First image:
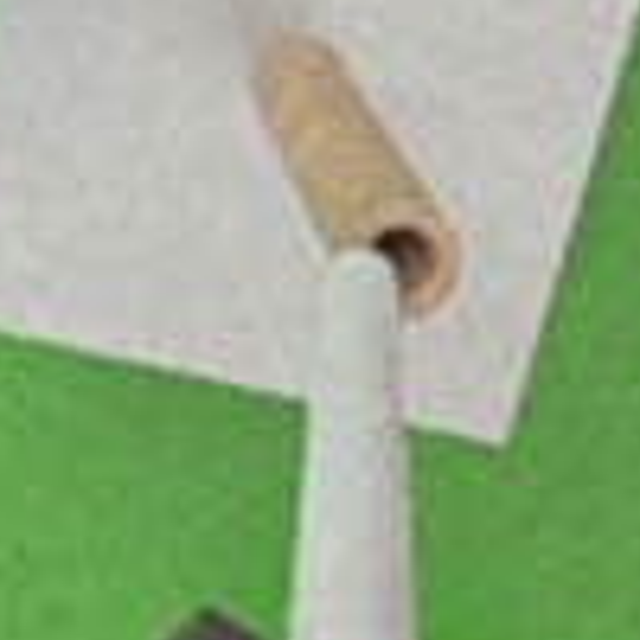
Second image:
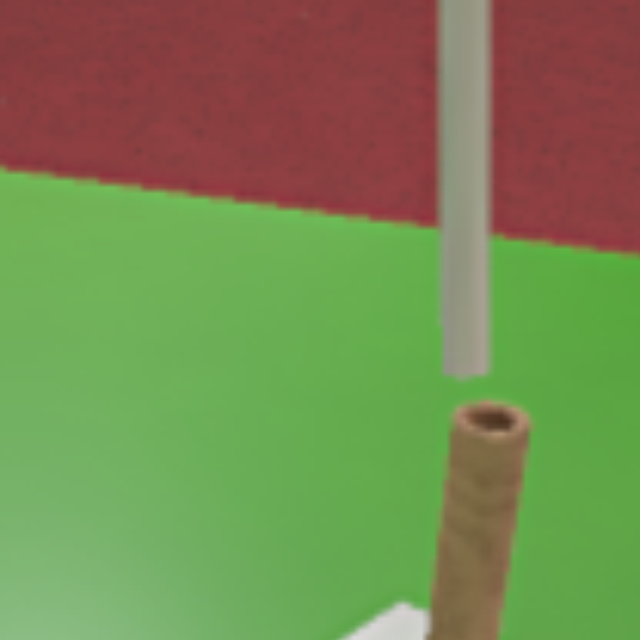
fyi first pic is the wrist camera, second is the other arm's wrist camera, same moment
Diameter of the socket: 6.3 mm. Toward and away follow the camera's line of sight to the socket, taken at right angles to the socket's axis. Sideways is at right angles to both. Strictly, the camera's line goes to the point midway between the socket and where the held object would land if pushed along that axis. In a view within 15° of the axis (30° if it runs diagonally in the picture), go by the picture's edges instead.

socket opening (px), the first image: (402, 265)
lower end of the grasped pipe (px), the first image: (359, 285)
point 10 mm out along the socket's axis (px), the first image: (424, 304)
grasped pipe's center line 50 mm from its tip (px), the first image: (356, 430)
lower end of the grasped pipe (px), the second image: (464, 371)
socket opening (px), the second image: (492, 418)
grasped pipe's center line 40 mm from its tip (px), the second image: (465, 40)
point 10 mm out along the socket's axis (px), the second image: (502, 347)
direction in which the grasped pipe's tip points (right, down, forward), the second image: [0.05, 0.89, 0.45]
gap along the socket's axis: 5 mm
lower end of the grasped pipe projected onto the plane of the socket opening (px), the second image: (460, 409)
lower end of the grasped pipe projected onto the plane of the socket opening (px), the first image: (348, 264)
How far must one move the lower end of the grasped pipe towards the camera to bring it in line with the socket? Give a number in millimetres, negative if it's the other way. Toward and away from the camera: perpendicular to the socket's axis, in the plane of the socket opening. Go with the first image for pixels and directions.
-2
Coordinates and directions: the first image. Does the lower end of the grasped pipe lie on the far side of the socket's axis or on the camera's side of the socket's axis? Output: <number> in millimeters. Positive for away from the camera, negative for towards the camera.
-2
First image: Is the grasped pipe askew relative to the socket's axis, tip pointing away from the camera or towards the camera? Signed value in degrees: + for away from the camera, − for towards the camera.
12
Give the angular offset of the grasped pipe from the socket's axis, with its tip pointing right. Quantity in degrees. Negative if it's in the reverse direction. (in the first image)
5
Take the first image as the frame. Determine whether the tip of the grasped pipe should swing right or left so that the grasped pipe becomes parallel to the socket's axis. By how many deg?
left, 5°
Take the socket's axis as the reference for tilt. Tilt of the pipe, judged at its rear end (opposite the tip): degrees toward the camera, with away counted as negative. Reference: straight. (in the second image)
-11°
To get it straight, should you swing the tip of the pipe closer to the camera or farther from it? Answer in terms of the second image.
farther
